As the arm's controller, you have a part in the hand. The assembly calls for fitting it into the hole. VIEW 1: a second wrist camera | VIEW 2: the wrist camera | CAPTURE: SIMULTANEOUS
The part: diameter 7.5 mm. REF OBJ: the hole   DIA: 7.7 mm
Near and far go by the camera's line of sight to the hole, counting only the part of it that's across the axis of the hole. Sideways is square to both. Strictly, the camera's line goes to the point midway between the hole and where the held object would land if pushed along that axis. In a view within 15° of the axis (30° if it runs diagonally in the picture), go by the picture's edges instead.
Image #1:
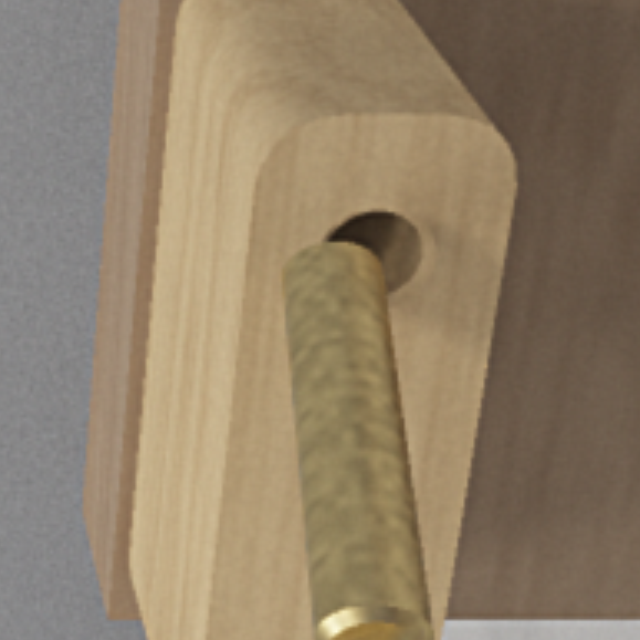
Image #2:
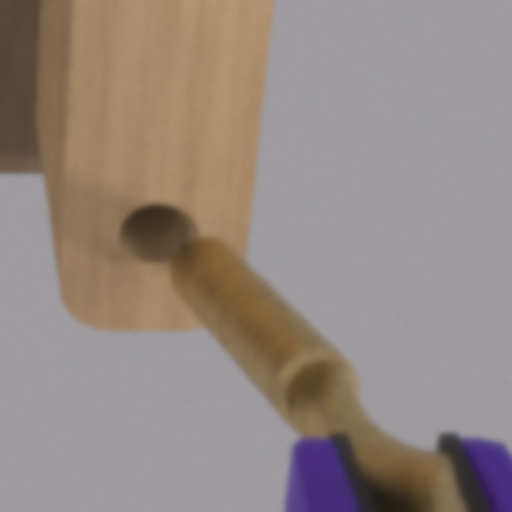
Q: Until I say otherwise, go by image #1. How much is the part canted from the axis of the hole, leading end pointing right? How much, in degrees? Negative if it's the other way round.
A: 15

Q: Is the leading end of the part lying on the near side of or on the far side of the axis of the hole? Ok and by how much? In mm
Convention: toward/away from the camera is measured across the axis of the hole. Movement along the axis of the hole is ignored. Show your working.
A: Image #1: leading end at (331,269), hole at (375,259)
Image #2: leading end at (202,269), hole at (155,238)
Let g be the gap along the axis, d the offset away from image #1's camera, and s the offset to the right in image #1
s ≈ -3.3 mm
In image #1 it looks -0.9 mm out along the axis: 0.54 g + 0.84 d + 0.02 s = -0.9
In image #2 it looks 4.1 mm out along the axis: 0.6 g - 0.77 d + 0.22 s = 4.1
Solving: g = 3.7 mm, d = -3.4 mm
So: 3.4 mm to the near side

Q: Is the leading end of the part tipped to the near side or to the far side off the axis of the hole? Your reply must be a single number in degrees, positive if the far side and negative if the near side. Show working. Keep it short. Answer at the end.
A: Leading end at (331,269)
30 mm back along its center line: (370,605)
If it were straight, that would be at (449,499)
The difference has a component of 81.7 px to the far side
At about 12.76 px/mm, that's 81.7 / 12.76 = 6.4 mm
Its back end leans asin(6.4 / 30) = 12° that way, so its leading end points to the near side
So: -12
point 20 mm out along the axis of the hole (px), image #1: (453,398)
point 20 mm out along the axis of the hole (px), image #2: (185,363)
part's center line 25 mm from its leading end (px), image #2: (286,358)
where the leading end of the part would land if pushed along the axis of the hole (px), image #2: (196,247)
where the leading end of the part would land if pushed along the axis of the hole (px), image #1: (319,245)

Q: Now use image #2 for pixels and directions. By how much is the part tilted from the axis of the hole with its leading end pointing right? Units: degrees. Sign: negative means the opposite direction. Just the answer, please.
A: -11

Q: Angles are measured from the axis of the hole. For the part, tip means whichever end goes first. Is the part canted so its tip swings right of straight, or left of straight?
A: Left
